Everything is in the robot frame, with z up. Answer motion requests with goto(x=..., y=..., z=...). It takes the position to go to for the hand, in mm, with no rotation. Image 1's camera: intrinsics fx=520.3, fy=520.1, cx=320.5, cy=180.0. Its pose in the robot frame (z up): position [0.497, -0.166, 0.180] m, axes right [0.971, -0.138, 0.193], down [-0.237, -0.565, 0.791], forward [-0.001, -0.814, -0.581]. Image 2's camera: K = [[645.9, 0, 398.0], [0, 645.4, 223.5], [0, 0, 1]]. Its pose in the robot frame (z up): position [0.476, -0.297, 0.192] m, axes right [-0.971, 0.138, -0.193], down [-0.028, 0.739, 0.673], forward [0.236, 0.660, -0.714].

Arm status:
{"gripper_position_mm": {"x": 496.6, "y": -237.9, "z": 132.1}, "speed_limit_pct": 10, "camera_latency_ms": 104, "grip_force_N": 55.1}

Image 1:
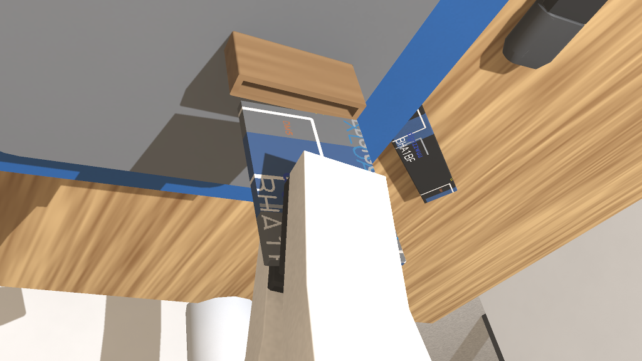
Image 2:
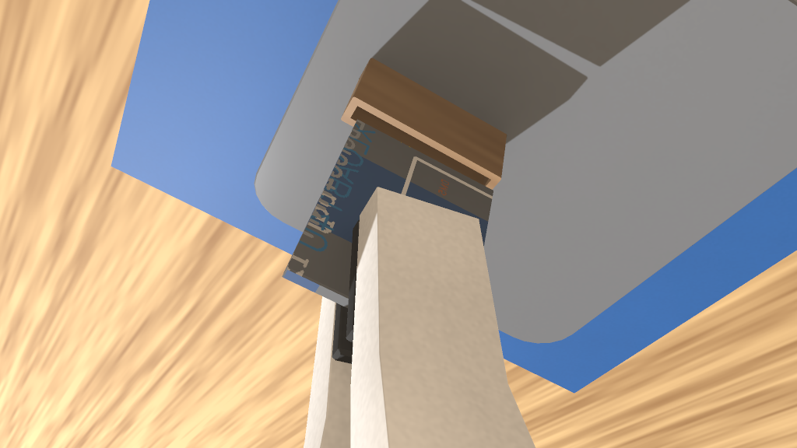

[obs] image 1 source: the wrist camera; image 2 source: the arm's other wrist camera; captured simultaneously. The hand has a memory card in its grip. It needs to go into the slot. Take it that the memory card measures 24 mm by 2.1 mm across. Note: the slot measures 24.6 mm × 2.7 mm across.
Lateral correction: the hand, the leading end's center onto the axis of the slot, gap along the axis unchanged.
goto(x=497.5, y=-237.6, z=132.1)
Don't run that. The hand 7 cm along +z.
goto(x=496.6, y=-237.9, z=202.1)
